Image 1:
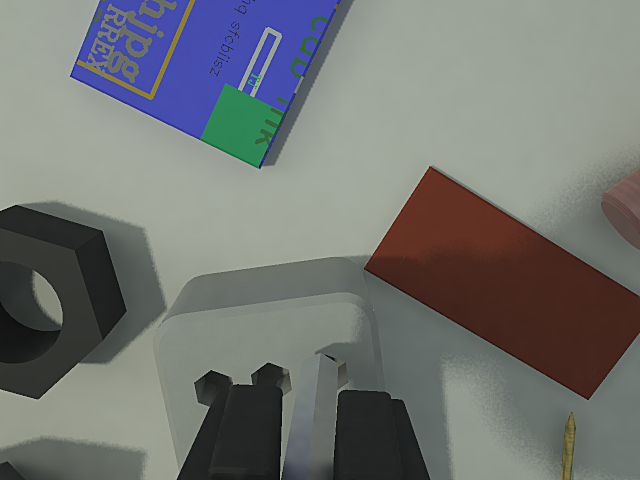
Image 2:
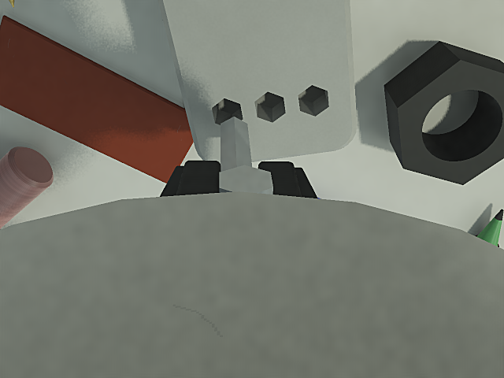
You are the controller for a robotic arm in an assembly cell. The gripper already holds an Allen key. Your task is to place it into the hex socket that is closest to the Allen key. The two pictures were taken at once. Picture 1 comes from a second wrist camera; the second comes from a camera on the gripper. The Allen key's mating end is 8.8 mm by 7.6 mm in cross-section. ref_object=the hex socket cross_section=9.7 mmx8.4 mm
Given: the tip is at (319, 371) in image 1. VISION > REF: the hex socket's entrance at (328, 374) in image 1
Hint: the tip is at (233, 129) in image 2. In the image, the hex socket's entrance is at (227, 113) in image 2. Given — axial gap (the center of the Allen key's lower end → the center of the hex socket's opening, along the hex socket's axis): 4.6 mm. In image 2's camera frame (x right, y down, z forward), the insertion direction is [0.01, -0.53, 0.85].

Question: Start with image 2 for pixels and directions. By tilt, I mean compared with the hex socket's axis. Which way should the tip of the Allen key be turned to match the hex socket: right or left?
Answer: Right
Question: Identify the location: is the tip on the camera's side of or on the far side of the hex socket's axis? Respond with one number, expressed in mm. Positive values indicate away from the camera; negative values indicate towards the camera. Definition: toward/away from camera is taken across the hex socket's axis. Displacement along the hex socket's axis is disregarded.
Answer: +3
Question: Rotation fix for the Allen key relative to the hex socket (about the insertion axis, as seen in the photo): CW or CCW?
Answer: CCW
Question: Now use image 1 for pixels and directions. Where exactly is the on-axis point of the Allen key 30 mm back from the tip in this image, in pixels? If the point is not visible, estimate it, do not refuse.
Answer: (310, 450)
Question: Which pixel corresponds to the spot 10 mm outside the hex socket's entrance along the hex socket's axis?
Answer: (329, 396)
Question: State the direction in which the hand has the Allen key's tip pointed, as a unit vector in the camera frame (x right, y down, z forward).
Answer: [0.05, -0.24, 0.97]
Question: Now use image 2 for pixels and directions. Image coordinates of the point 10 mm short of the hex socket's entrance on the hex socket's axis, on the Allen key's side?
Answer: (225, 128)
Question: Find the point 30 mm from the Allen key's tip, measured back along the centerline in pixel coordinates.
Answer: (236, 184)
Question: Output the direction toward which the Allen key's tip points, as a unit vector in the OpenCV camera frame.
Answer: [-0.05, -0.53, 0.85]
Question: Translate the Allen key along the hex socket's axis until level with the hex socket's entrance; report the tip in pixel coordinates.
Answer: (234, 123)
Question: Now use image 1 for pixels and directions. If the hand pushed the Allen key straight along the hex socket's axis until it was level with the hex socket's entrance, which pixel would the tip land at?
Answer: (319, 361)
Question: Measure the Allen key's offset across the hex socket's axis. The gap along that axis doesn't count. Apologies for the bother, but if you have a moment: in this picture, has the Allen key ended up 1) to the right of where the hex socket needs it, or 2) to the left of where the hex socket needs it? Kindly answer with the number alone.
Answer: 2
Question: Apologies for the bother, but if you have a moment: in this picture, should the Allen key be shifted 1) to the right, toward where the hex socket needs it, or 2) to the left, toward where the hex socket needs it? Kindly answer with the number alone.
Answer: 1
